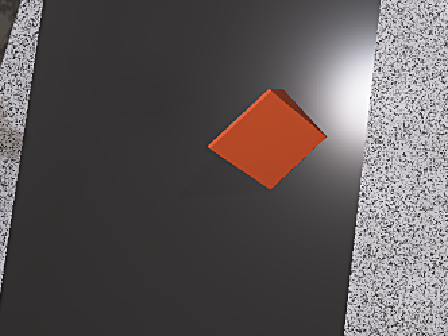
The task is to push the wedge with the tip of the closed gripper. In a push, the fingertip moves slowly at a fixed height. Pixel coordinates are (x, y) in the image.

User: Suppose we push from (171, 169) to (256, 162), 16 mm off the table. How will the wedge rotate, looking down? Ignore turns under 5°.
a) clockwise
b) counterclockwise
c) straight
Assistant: b
